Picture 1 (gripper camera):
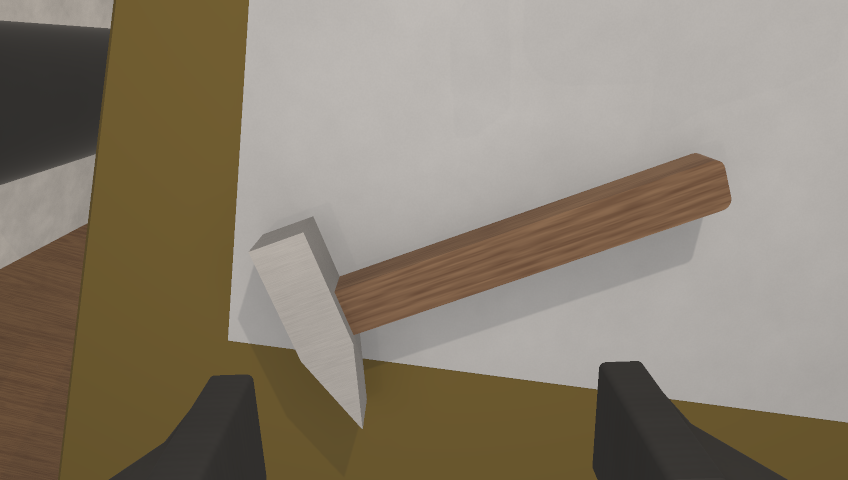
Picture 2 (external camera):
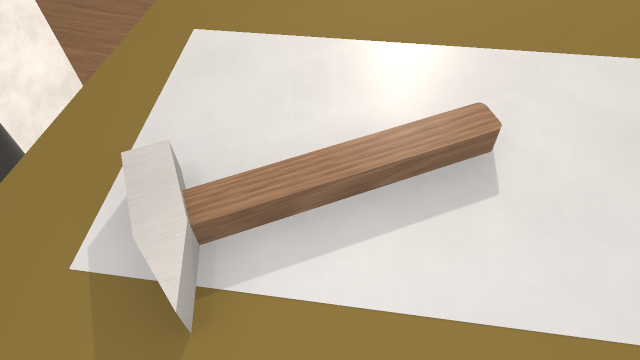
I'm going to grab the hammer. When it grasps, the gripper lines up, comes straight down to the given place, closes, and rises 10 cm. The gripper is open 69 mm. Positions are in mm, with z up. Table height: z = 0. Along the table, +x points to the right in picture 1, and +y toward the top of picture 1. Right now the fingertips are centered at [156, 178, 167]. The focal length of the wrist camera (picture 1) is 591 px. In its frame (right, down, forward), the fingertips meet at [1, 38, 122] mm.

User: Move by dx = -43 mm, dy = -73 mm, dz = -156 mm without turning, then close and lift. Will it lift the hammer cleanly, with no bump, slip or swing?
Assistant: Yes.
